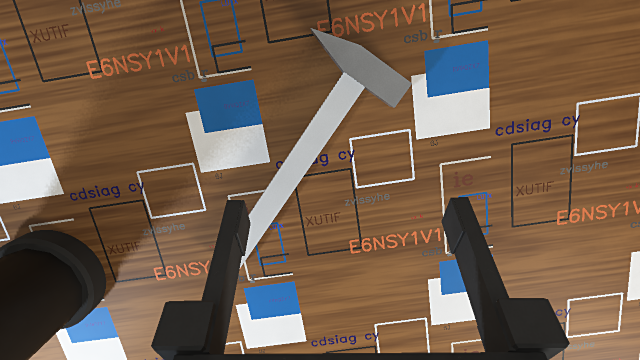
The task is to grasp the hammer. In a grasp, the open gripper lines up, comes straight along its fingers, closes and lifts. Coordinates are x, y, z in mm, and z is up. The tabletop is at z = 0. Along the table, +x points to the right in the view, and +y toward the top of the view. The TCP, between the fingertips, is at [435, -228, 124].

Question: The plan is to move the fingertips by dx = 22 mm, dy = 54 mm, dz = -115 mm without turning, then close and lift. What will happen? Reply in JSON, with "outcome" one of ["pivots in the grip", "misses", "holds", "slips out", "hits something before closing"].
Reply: {"outcome": "holds"}

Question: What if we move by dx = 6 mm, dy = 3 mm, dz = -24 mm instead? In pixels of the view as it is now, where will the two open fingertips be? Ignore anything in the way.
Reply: [268, 190] and [441, 188]

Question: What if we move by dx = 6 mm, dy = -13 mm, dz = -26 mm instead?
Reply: [269, 217] and [436, 215]

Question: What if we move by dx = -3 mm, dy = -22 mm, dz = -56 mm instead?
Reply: [264, 213] and [407, 211]

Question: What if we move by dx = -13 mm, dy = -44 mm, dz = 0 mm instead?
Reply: [226, 294] and [409, 293]
